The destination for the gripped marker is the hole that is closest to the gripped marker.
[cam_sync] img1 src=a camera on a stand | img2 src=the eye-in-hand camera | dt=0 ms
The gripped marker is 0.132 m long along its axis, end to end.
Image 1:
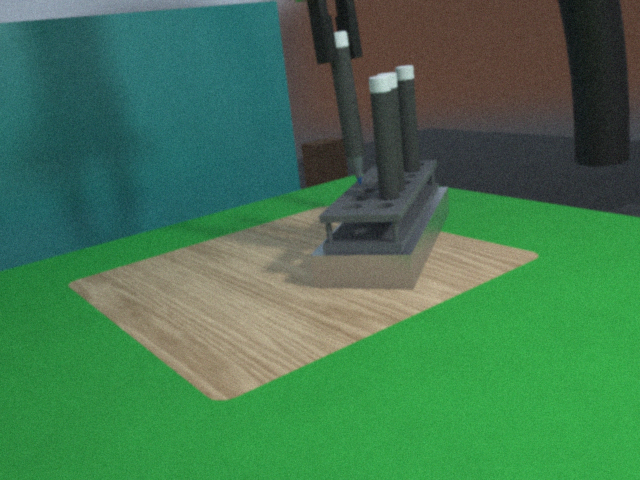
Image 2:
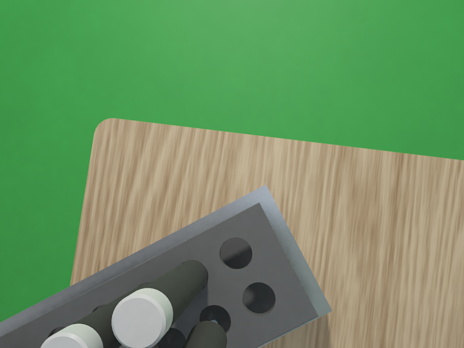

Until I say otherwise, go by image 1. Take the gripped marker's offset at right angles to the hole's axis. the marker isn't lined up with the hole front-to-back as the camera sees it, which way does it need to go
back, away from the camera
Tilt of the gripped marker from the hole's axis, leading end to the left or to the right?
right
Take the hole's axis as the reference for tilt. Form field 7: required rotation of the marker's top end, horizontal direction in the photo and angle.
Right, 3°
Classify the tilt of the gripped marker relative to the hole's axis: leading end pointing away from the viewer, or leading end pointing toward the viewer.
toward
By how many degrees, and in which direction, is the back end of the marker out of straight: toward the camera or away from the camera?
3°, away from the camera
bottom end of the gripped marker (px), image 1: (360, 184)
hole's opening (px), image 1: (359, 198)
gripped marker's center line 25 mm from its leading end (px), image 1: (355, 156)
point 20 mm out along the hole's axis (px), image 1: (357, 176)
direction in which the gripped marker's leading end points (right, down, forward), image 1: [0.17, 0.96, 0.23]
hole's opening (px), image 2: (214, 321)
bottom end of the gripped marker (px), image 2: (214, 321)
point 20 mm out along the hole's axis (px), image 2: (209, 331)
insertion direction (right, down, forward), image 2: [0.08, 0.08, 0.99]
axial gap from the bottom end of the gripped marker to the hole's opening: 1.37 cm
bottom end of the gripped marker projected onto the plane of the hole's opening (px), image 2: (217, 315)
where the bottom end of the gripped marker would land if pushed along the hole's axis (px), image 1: (361, 199)
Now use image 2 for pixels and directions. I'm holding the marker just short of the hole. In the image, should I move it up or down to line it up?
down
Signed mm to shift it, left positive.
1.7 mm
